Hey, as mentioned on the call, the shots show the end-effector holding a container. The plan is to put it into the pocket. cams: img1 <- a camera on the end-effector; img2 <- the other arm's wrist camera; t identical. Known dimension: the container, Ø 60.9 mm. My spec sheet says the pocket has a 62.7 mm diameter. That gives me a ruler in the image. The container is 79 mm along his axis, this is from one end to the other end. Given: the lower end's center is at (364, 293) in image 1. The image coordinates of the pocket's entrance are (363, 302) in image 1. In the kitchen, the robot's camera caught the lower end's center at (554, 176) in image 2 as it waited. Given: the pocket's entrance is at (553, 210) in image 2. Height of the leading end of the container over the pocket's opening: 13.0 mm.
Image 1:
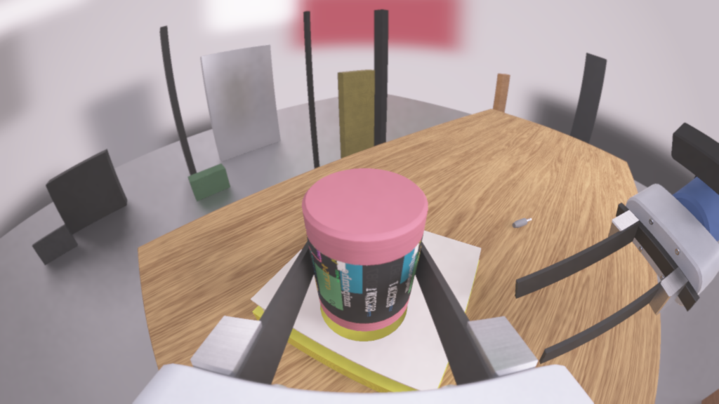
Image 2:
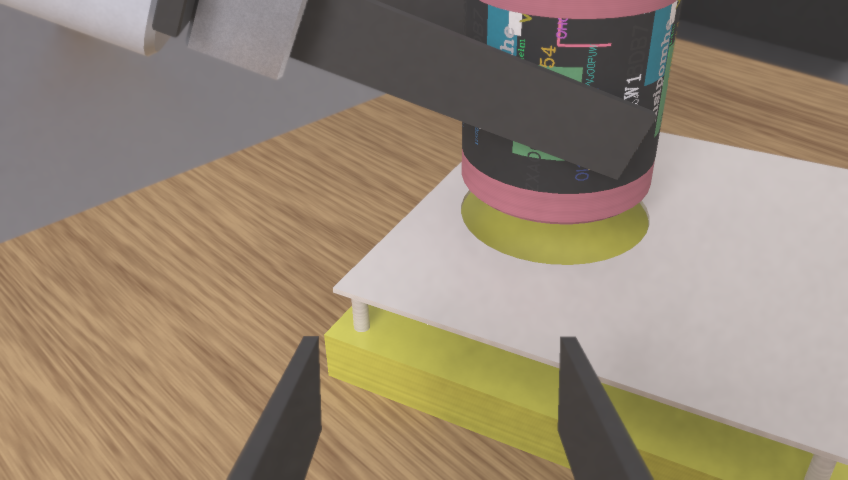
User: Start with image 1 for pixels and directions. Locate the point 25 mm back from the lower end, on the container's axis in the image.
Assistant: (364, 269)
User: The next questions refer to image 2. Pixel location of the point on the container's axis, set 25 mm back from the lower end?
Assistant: (560, 106)
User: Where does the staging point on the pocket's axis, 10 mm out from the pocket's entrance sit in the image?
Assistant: (556, 184)
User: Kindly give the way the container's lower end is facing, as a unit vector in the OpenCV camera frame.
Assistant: [0.02, 0.83, 0.56]
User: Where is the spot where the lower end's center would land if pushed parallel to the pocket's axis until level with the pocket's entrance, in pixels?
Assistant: (551, 210)
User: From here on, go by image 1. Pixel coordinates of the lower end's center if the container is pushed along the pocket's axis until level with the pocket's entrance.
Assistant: (364, 303)
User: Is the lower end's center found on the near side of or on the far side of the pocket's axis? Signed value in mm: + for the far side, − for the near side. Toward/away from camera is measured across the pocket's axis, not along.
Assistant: -0.9
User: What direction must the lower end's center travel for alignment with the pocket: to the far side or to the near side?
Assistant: Far side
